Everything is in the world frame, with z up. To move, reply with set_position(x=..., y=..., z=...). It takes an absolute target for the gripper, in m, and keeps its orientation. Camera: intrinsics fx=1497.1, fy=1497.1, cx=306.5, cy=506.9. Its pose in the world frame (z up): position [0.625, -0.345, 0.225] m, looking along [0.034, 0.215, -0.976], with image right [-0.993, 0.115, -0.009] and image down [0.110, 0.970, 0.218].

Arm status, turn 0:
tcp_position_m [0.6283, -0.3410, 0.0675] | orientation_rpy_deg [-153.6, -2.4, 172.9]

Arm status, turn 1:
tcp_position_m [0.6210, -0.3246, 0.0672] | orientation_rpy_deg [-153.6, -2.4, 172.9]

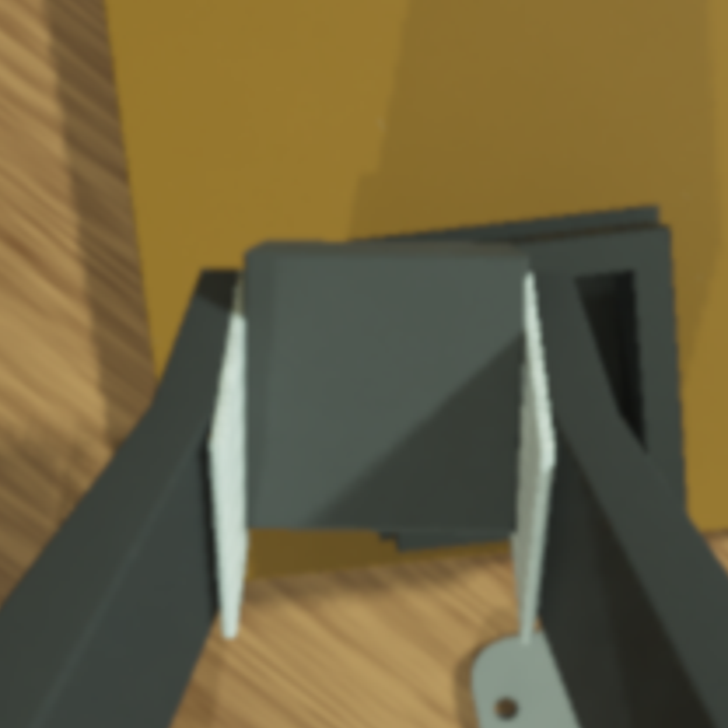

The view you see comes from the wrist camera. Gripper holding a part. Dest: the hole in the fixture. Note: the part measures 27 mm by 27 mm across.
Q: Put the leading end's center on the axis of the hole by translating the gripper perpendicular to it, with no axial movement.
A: set_position(x=0.6015, y=-0.3150, z=0.0672)

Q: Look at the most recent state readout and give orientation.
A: [-153.6, -2.4, 172.9]

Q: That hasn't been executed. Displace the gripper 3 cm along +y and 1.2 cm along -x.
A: set_position(x=0.6090, y=-0.2946, z=0.0672)

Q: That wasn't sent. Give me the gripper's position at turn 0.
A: [0.6283, -0.3410, 0.0675]
